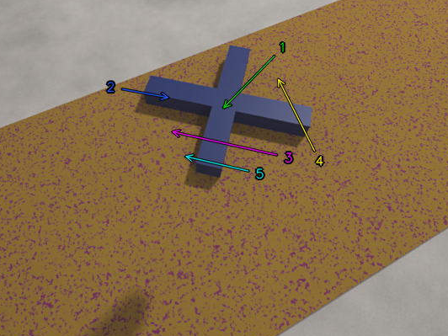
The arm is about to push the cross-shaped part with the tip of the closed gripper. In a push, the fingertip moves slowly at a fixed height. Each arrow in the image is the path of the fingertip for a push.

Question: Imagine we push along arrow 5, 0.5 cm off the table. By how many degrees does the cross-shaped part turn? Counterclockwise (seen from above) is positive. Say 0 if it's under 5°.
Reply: -26
